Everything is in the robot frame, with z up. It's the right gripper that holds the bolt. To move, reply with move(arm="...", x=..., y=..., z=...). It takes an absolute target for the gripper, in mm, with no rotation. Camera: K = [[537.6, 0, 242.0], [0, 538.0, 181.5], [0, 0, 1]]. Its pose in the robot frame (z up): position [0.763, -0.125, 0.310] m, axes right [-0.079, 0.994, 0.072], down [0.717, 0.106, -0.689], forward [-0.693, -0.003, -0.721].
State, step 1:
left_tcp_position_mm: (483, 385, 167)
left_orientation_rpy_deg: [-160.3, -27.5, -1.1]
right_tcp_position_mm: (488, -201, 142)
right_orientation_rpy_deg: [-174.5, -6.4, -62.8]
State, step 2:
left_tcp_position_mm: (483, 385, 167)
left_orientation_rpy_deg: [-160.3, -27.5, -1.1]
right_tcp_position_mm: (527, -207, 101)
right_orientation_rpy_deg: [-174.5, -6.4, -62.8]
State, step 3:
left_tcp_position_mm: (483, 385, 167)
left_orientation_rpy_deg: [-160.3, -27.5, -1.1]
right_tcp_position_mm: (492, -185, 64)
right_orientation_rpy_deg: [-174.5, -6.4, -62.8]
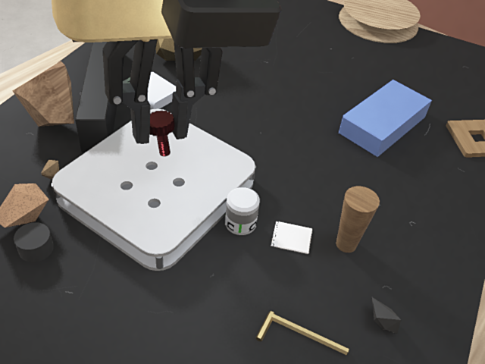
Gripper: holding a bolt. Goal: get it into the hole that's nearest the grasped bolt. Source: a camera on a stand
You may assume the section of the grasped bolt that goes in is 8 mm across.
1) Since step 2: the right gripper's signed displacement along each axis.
(-35, 22, -37)
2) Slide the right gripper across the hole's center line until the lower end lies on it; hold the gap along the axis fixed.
move(arm="right", x=492, y=-176, z=64)
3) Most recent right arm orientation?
[-174.5, -6.4, -62.8]
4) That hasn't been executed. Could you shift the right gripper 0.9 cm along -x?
move(arm="right", x=483, y=-185, z=64)
